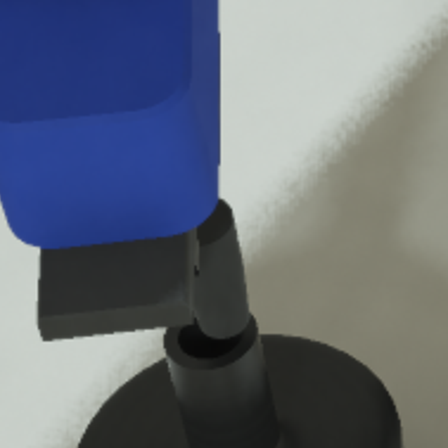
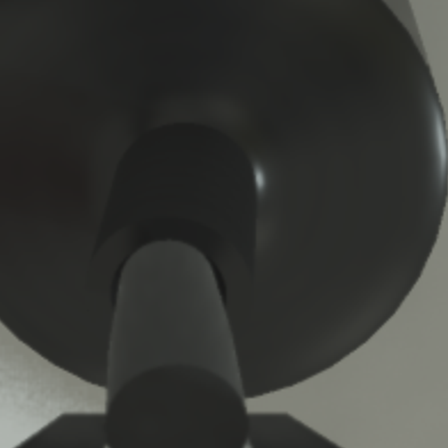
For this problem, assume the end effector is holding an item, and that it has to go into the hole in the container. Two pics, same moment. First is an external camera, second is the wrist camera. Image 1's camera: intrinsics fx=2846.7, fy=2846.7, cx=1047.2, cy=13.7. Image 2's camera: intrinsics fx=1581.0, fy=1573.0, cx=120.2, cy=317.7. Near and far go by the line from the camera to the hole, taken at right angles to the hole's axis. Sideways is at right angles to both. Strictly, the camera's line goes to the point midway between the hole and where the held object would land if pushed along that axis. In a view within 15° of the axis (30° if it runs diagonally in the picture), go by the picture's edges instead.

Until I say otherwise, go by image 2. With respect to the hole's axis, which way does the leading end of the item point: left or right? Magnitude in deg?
Left, 5 degrees
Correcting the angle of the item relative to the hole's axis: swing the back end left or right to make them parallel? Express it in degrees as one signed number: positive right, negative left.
-5
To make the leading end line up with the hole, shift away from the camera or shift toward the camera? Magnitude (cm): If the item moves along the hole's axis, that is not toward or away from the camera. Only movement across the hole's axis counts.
Away, 0.32 cm
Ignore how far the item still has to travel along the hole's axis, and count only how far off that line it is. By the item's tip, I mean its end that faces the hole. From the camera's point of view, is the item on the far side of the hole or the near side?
The near side
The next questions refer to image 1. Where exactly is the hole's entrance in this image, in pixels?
(210, 335)
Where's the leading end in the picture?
(224, 318)
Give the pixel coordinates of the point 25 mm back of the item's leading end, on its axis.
(204, 238)
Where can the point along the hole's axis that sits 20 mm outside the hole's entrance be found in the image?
(194, 264)
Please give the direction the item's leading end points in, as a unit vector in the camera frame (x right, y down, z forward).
[-0.06, 0.67, 0.74]
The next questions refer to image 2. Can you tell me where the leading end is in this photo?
(167, 283)
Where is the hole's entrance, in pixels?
(168, 295)
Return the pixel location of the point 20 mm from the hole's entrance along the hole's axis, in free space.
(154, 382)
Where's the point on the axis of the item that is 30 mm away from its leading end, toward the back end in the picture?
(176, 427)
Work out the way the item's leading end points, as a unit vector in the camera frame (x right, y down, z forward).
[0.00, -0.42, 0.91]
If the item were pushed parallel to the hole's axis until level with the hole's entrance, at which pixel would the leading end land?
(169, 266)
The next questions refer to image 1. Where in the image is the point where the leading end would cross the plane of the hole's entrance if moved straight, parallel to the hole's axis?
(227, 333)
